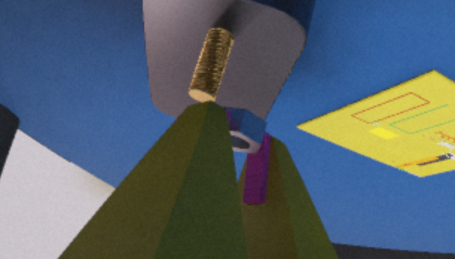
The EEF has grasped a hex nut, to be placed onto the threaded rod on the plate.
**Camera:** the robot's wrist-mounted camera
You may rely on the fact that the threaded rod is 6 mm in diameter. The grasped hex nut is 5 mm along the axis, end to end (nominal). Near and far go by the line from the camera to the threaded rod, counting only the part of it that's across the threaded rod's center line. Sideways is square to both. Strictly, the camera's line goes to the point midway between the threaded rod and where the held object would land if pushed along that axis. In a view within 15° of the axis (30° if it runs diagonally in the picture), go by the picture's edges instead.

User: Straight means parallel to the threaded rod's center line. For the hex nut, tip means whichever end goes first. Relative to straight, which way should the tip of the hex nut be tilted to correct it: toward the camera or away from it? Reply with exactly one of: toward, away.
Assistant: toward
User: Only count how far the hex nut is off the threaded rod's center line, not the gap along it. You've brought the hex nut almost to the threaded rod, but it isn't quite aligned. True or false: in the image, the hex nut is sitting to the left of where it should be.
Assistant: False
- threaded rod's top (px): (201, 96)
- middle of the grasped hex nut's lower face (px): (242, 119)
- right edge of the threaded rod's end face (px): (215, 100)
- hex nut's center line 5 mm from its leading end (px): (235, 141)
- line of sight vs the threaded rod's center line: 68°
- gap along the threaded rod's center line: 2.6 mm
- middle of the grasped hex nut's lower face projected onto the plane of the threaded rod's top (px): (245, 107)
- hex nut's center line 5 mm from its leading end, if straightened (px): (236, 142)
